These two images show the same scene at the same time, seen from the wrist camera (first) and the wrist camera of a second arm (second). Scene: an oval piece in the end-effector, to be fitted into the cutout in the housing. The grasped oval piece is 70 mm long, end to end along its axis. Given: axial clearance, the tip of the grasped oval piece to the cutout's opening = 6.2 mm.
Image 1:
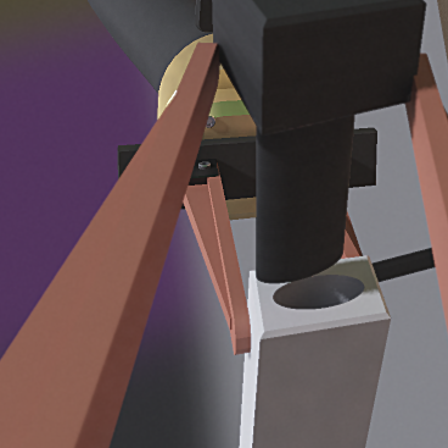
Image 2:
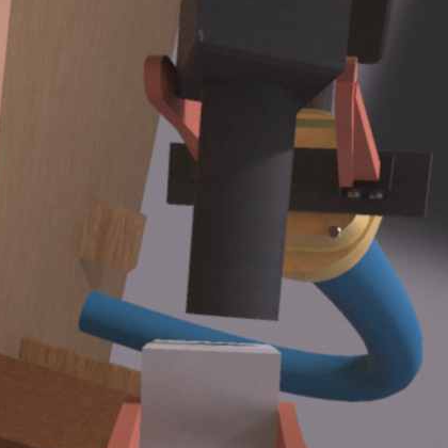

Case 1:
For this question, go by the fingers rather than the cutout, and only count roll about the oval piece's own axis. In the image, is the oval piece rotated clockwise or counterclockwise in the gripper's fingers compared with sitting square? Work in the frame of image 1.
counterclockwise

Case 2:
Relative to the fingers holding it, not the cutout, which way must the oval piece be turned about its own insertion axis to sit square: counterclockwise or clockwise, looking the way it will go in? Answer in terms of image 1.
Clockwise

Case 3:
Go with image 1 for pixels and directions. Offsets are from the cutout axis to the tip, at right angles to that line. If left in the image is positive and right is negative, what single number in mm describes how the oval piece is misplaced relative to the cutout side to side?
+5 mm

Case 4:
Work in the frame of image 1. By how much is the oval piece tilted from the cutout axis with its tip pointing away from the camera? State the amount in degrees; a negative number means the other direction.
0

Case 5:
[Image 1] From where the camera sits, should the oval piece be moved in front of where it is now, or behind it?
in front

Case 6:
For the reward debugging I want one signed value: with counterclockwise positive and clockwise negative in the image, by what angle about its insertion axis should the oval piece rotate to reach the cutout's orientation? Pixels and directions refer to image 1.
-11°

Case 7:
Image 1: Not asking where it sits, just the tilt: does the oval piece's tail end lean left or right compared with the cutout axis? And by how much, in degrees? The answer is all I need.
2 degrees left

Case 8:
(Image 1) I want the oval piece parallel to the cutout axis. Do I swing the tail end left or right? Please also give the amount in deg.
2 degrees right

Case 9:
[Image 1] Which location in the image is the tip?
[300, 263]

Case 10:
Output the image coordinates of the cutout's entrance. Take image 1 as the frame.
[319, 291]

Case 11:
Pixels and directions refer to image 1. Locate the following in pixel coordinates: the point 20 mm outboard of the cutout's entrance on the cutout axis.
[327, 225]

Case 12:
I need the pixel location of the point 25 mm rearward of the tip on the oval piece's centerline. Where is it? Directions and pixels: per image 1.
[304, 175]

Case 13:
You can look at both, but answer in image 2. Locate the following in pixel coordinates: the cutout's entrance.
[212, 344]

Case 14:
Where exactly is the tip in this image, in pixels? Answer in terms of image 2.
[232, 317]

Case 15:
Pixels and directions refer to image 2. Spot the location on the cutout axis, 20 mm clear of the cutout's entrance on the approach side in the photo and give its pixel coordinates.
[215, 254]

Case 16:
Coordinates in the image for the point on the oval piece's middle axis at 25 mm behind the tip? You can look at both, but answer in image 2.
[242, 200]

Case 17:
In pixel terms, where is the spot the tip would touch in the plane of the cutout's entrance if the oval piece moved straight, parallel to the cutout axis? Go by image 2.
[231, 345]

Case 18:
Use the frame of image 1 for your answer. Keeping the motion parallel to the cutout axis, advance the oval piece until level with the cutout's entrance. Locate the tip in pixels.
[298, 282]

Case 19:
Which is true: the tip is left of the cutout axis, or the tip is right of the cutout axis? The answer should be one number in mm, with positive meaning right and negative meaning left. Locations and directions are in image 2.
4

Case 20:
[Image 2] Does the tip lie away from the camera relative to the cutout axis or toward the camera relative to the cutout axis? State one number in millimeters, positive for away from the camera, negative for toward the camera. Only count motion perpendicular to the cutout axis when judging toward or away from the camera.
-3

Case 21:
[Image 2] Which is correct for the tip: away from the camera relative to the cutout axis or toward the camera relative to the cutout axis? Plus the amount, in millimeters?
3 mm toward
